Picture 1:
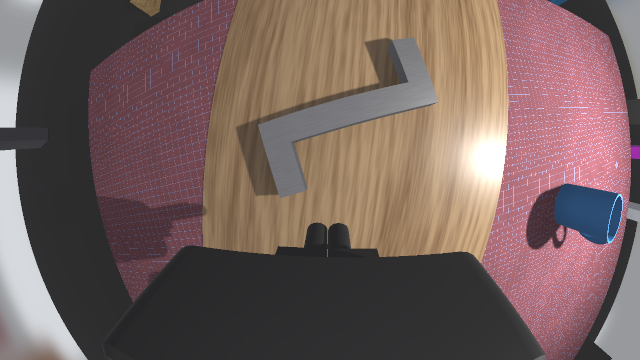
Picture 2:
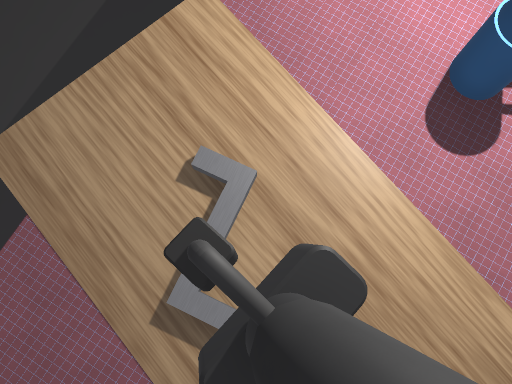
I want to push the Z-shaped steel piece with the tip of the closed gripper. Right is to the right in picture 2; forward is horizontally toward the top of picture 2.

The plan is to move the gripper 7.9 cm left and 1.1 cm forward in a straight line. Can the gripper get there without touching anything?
Yes.
